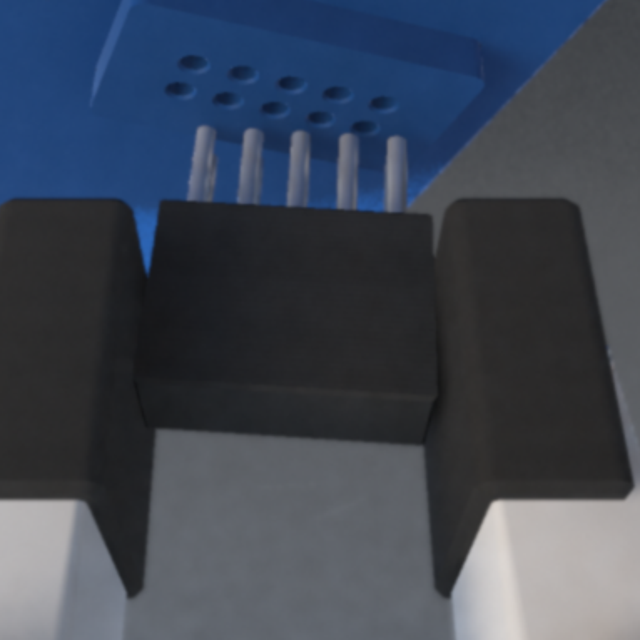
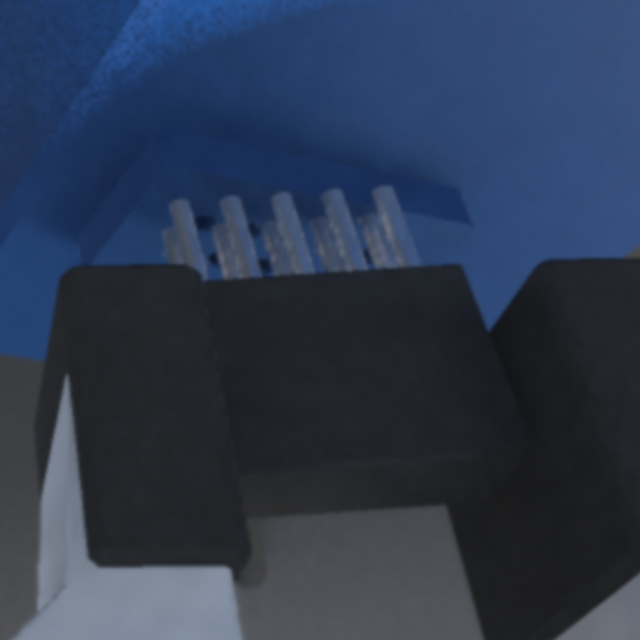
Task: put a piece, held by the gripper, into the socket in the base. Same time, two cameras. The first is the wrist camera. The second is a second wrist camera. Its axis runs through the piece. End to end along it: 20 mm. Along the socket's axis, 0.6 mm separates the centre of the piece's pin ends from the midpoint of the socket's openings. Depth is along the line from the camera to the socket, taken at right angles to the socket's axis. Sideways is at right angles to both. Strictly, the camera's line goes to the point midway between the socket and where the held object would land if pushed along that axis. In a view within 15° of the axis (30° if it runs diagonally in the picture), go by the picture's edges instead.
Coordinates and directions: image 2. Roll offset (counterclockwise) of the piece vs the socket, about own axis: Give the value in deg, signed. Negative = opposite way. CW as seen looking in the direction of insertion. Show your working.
Across its leading end, its midline runs from [165, 219] to [384, 204]
Matched to the socket, that would run from [178, 198] to [368, 224]
So it's rolled about 20° counterclockwise
Answer: 20

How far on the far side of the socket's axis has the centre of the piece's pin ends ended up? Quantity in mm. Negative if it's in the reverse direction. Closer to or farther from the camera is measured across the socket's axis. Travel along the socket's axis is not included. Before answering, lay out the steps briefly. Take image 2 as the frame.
Image 2: leading end at [275, 211], socket at [275, 254]
Image 1: leading end at [301, 149], socket at [282, 98]
Let g be the gap along the axis, d the offset away from image 2's camera, and s the offset to the right in image 2
s ≈ 0.8 mm
In image 2 it looks -2.8 mm out along the axis: 0.84 g + 0.54 d = -2.8
In image 1 it looks 3.8 mm out along the axis: 0.84 g - 0.5 d + 0.19 s = 3.8
Solving: g = 0.7 mm, d = -6.2 mm
Answer: -6.2

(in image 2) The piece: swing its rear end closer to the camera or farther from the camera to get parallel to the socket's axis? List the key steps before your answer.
If it were straight, the piece would be seen about 56° from end-on
It's seen about 60° from end-on
Its rear end leans 60 - 56 = 4° farther from the camera, so its leading end points closer to the camera
Answer: Closer

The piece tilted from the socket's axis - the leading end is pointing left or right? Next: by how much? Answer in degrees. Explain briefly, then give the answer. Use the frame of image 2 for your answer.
Leading end at [275, 211]
10 mm back along its center line: [314, 341]
If it were straight, that would be at [310, 336]
The difference has a component of 3.2 px right
At about 16.08 px/mm, that's 3.2 / 16.08 = 0.2 mm
Its rear end leans asin(0.2 / 10) = 1° that way, so its leading end points left
Answer: Left, 1°

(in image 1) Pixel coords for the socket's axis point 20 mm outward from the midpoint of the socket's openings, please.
[274, 381]

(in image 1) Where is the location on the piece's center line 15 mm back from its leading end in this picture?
[288, 341]

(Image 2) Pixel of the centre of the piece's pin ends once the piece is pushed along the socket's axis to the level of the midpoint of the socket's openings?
[273, 204]

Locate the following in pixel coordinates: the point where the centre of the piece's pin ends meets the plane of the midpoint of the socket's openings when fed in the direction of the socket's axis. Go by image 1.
[301, 142]
